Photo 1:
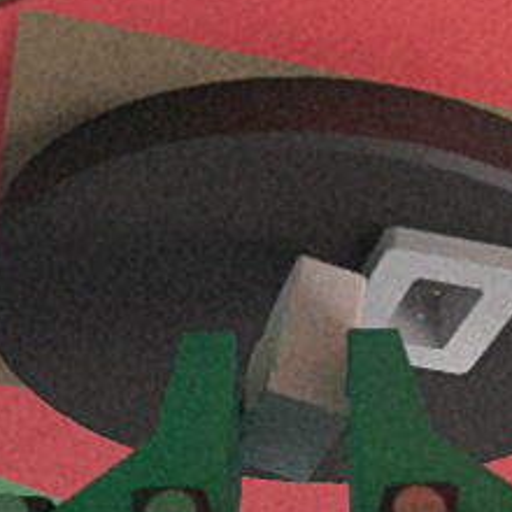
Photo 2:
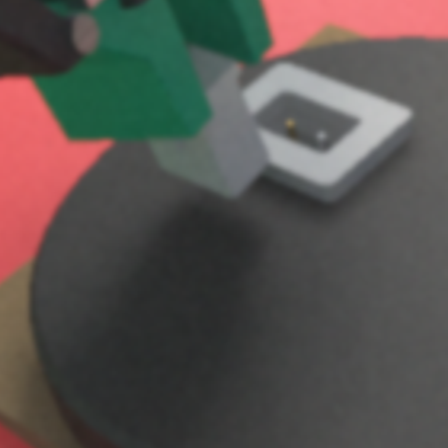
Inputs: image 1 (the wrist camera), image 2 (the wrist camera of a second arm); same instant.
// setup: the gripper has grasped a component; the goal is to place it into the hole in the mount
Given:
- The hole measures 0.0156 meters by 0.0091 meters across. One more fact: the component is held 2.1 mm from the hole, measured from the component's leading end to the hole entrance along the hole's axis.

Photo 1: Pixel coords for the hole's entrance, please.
x=429, y=315

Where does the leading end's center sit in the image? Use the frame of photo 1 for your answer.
x=316, y=298

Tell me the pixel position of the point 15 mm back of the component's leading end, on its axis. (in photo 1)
x=293, y=408

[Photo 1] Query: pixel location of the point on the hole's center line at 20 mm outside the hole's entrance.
x=437, y=472

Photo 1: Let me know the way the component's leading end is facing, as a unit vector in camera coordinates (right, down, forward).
[0.20, -0.63, 0.75]

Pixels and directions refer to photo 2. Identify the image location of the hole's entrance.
x=303, y=121

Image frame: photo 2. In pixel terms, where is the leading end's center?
x=216, y=163

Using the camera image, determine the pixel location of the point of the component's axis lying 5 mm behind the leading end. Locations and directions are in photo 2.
x=204, y=138

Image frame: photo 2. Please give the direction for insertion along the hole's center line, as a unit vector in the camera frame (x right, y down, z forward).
[0.15, 0.81, 0.57]

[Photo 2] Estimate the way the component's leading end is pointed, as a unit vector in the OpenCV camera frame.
[0.28, 0.72, 0.63]

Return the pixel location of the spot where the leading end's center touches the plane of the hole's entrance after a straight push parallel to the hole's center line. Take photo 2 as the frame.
x=218, y=175

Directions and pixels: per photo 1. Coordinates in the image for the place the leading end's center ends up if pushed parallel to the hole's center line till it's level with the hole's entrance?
x=316, y=283

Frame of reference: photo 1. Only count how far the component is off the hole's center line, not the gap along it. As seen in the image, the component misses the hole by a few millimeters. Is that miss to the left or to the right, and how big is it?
To the left, 13.9 mm

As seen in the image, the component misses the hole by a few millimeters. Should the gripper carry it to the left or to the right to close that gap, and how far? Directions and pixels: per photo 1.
To the right, 13.9 mm

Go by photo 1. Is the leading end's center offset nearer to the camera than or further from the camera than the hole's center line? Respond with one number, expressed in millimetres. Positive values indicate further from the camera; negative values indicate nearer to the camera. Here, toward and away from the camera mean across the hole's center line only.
-7.1

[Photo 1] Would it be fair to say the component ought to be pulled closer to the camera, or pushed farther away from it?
pushed

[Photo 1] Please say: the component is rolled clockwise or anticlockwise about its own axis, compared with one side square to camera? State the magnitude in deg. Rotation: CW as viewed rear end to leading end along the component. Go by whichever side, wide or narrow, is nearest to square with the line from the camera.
clockwise, 10°

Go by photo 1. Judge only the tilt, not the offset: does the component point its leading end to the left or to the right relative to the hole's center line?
right

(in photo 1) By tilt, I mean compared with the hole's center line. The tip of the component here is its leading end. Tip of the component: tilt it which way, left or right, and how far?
8° to the left

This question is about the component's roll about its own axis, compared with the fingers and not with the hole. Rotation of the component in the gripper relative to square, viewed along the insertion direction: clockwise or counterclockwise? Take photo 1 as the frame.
Clockwise

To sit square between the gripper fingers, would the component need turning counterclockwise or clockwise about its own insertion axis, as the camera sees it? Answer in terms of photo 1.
Counterclockwise

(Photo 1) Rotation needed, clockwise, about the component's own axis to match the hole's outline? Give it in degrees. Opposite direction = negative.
-1

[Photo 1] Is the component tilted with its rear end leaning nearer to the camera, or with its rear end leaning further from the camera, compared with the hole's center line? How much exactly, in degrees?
nearer, 5°

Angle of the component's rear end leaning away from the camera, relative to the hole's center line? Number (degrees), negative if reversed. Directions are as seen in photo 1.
-5

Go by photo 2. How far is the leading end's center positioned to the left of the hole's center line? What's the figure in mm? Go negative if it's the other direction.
+13.4

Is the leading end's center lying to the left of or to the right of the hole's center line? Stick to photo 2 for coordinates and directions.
left

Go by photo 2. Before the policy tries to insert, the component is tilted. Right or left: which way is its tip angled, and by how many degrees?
Right, 9 degrees

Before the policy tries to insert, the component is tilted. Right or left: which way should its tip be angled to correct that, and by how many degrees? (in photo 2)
Left, 9 degrees
